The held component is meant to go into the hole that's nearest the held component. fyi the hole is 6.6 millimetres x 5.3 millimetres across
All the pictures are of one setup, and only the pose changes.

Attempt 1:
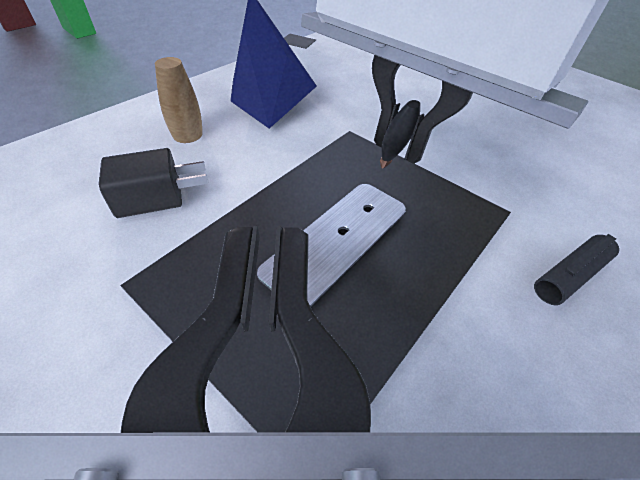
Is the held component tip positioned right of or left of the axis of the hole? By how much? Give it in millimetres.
Right, 3.3 mm
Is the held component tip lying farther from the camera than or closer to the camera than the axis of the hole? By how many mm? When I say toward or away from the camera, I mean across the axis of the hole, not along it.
Farther, 4.0 mm
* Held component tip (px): (383, 166)
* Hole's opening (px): (368, 208)
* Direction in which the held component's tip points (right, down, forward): [-0.20, 0.56, 0.80]
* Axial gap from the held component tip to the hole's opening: 28.4 mm

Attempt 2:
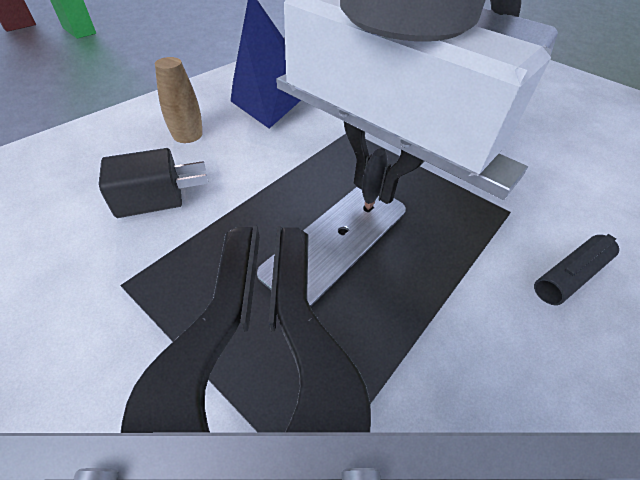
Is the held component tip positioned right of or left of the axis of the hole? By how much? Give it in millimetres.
0.0 mm
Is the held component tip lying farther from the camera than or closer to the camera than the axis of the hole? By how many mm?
0.0 mm
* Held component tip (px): (368, 208)
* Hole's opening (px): (368, 208)
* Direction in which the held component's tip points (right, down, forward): [-0.04, 0.66, 0.75]
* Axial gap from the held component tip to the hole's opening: 0.1 mm

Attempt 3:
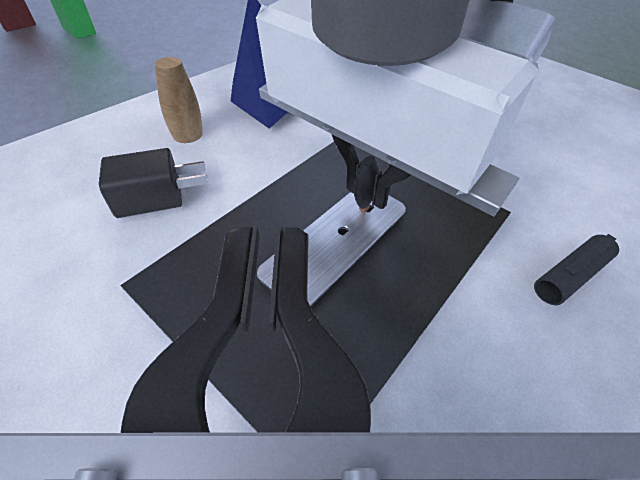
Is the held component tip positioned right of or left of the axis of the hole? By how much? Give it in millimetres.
Left, 2.3 mm
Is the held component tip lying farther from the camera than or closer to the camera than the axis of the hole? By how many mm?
Closer, 3.9 mm
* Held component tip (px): (364, 211)
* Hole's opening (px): (368, 208)
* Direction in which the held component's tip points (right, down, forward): [0.04, 0.59, 0.81]
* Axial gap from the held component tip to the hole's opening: 0.3 mm

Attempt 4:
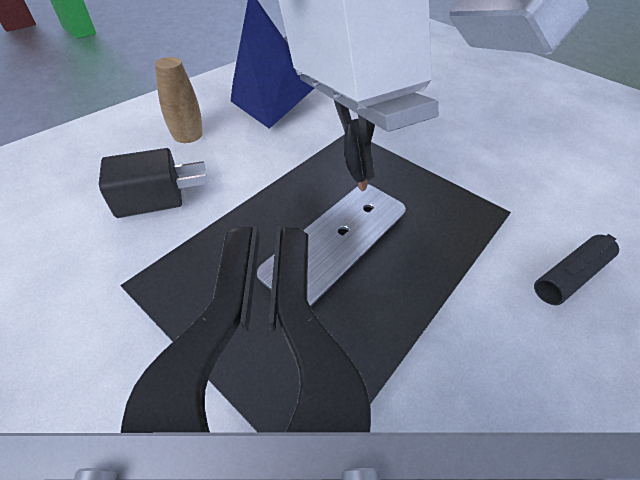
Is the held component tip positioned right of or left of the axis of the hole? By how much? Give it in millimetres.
Left, 4.8 mm
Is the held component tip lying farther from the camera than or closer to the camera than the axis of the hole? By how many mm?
Farther, 1.9 mm
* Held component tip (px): (363, 190)
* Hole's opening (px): (368, 208)
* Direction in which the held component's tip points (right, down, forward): [0.20, 0.82, 0.54]
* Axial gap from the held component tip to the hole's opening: 11.5 mm

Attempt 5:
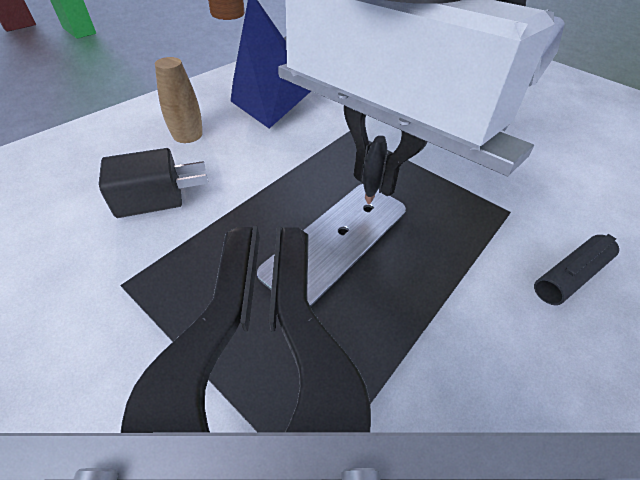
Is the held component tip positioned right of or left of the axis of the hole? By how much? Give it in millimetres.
Left, 0.3 mm
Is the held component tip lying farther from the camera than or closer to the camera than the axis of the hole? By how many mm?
Closer, 3.7 mm
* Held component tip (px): (369, 202)
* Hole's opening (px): (368, 208)
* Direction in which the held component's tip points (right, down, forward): [-0.04, 0.73, 0.68]
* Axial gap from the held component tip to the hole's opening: 8.0 mm

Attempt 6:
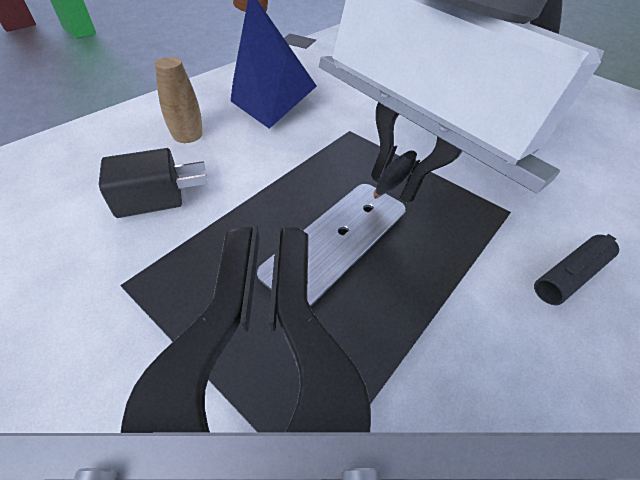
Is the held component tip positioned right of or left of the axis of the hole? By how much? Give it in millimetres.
Right, 2.7 mm
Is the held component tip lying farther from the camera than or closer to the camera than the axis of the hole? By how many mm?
Farther, 5.2 mm
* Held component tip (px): (376, 196)
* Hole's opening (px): (368, 208)
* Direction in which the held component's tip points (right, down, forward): [-0.31, 0.44, 0.84]
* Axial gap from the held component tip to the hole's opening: 5.0 mm

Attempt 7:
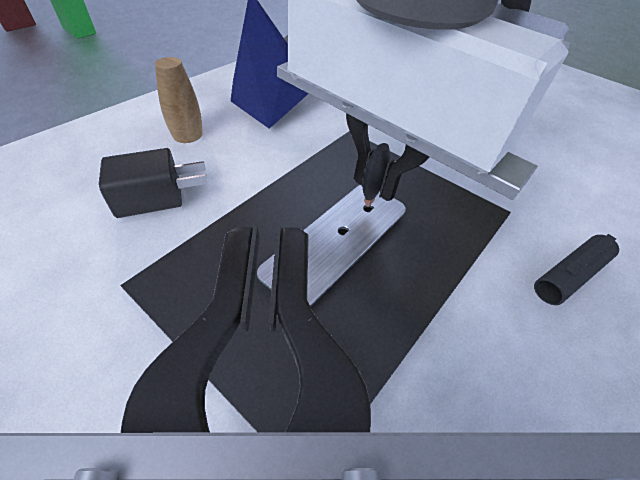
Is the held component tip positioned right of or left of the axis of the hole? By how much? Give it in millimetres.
Left, 0.6 mm
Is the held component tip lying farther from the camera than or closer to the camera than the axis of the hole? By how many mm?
Closer, 3.6 mm
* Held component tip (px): (368, 205)
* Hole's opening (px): (368, 208)
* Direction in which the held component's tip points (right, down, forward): [-0.07, 0.65, 0.76]
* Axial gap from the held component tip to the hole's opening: 6.0 mm

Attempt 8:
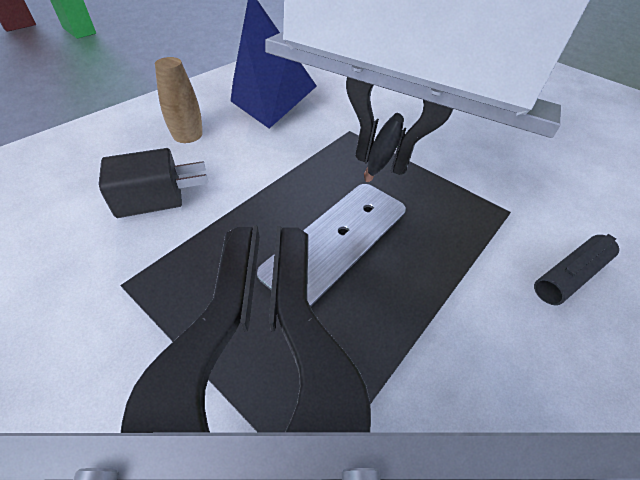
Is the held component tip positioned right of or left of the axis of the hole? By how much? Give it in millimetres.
Left, 3.8 mm
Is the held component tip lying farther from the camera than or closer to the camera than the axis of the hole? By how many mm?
Closer, 2.1 mm
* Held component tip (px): (367, 180)
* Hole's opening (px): (368, 208)
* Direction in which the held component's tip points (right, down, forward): [-0.27, 0.62, 0.74]
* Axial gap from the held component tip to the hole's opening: 22.4 mm
